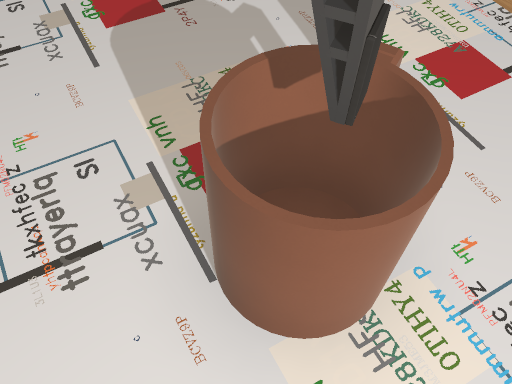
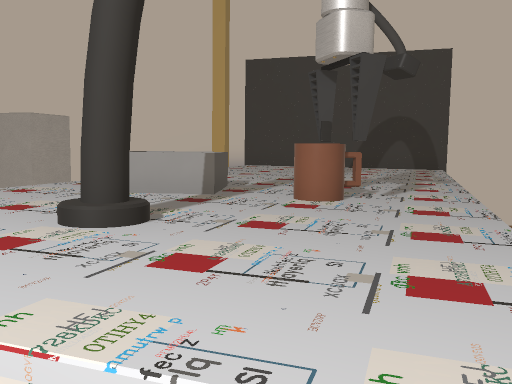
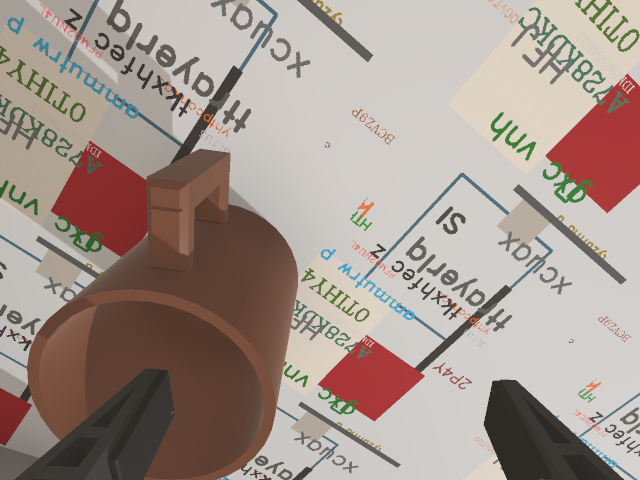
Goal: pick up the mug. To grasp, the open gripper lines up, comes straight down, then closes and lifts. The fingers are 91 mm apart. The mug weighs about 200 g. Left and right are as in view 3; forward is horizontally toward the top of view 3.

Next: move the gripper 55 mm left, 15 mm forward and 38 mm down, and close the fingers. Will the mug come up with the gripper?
Yes.

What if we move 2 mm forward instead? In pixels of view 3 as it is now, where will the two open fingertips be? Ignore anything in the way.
(171, 386) and (488, 396)

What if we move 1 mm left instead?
(169, 392) and (484, 402)
